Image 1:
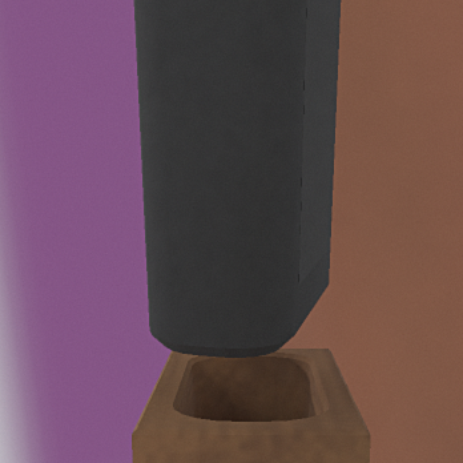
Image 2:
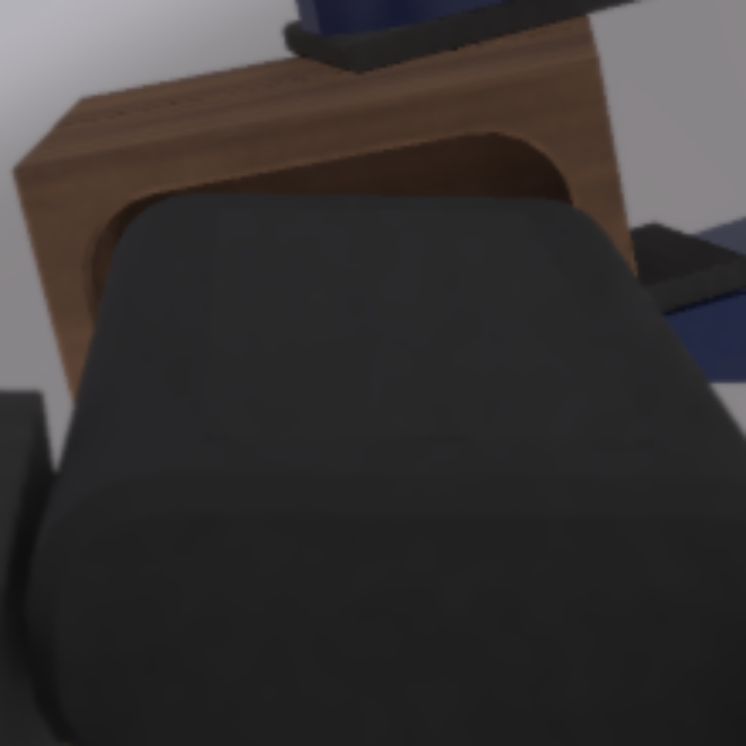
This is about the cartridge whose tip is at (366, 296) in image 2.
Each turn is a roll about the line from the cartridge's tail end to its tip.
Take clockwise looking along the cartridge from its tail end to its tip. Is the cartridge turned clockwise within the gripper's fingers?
yes
